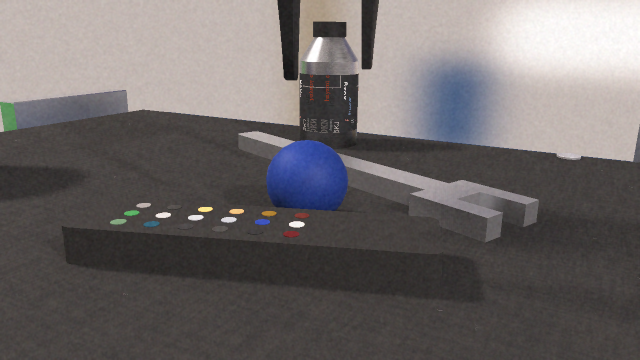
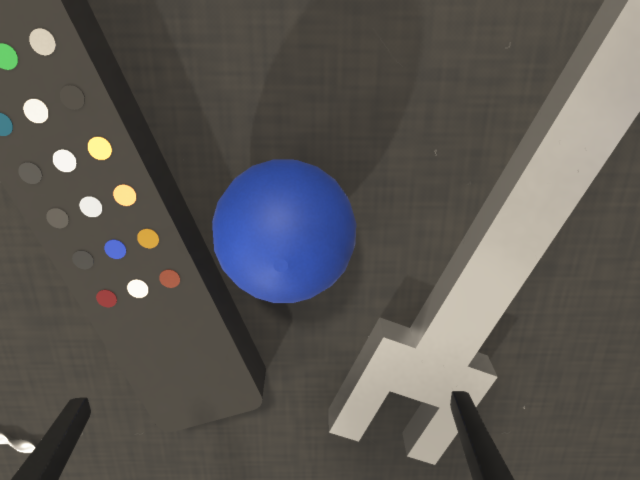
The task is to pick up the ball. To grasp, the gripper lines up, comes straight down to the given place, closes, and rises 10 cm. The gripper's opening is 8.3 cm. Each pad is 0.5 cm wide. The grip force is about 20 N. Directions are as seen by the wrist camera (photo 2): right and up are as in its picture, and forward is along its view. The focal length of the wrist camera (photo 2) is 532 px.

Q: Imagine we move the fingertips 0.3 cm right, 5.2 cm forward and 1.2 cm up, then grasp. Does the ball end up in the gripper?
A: No.

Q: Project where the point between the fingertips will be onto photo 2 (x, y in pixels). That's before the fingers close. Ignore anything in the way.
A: (294, 318)

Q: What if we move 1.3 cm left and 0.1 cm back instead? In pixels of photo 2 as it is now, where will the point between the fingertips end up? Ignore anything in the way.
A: (210, 403)

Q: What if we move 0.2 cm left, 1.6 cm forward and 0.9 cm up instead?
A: (268, 346)

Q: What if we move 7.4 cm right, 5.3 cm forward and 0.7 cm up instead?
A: (511, 332)

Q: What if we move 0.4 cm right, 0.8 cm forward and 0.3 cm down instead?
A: (290, 404)

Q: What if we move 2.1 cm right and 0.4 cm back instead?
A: (365, 406)

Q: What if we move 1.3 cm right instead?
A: (326, 401)

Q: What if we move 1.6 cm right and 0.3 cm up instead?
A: (337, 388)

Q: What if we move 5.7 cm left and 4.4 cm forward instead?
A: (101, 358)
